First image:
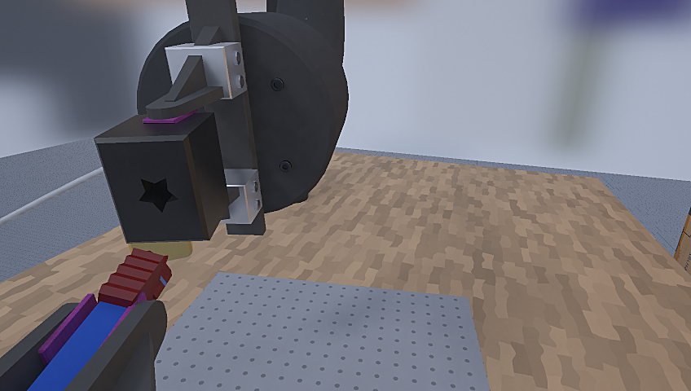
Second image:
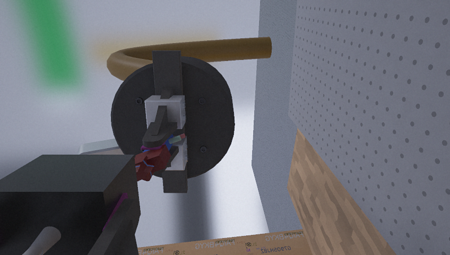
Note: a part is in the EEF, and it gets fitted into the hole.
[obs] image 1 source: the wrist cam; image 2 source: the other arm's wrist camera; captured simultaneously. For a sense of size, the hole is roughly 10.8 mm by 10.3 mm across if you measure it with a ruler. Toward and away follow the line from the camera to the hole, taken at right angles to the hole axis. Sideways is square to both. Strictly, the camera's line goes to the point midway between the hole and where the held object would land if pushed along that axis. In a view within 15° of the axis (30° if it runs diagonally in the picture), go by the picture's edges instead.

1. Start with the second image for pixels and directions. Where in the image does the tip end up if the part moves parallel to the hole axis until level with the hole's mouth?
(127,195)

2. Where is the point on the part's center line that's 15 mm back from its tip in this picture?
(150,160)

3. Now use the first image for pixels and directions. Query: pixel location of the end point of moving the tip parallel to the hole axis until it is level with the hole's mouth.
(180,229)

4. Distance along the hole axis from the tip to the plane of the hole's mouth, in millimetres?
16 mm

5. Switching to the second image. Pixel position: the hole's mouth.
(95,186)

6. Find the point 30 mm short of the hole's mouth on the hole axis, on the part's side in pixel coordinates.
(125,153)

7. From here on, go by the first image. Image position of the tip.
(157,262)

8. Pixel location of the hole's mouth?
(157,194)

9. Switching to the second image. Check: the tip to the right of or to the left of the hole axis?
Right

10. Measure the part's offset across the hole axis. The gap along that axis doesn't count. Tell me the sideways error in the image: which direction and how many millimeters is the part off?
Right, 11 mm

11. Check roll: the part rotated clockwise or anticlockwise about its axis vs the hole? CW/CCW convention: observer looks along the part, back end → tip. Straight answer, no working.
Clockwise

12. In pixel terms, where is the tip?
(141,175)

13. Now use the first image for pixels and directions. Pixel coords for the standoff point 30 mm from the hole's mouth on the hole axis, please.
(95,258)

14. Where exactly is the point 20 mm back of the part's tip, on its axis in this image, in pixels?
(115,321)
